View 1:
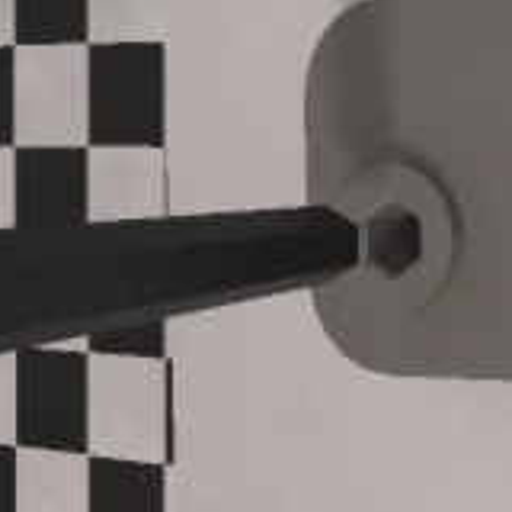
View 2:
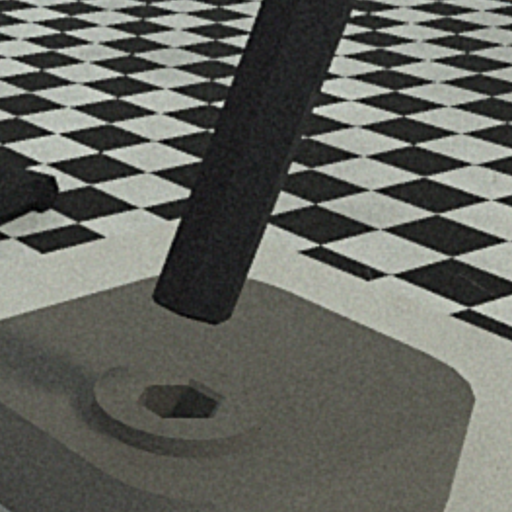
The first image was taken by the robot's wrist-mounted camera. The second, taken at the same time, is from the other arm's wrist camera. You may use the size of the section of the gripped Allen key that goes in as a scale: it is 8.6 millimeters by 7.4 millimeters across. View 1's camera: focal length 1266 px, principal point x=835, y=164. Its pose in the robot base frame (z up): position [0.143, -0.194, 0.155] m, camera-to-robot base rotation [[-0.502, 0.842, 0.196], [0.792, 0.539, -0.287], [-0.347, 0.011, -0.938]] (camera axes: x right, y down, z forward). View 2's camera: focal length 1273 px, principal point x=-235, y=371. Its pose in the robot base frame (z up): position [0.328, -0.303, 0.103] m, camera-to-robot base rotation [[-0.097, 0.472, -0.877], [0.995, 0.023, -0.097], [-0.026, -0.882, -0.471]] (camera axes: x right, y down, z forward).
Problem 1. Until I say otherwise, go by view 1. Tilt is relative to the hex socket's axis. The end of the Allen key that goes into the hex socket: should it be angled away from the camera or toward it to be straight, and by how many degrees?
Toward the camera, 19°
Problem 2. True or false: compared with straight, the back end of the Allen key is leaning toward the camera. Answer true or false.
true
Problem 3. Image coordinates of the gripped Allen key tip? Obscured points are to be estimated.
x=327, y=244
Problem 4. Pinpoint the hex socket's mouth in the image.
x=390, y=238
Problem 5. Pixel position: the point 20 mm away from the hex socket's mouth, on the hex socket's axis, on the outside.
x=257, y=251
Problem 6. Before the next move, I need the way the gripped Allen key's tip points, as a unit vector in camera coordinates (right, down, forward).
[0.03, 0.00, 1.00]
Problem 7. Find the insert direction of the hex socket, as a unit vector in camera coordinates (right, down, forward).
[0.35, -0.01, 0.94]
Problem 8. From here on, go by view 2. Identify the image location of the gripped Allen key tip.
x=189, y=312
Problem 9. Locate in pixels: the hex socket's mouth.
x=177, y=397
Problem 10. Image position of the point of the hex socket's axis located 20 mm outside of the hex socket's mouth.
x=202, y=222
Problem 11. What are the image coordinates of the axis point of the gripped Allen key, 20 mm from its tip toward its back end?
x=261, y=123
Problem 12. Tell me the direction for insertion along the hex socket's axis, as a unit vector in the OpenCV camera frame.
[0.03, 0.88, 0.47]
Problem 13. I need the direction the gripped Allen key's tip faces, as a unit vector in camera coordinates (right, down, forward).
[-0.25, 0.92, 0.31]
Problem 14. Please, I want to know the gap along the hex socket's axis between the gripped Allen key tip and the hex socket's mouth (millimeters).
10.1
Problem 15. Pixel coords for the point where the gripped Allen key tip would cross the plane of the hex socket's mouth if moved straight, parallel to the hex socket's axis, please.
x=176, y=397
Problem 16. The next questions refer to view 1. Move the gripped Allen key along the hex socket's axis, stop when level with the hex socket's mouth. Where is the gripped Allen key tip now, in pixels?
x=389, y=238
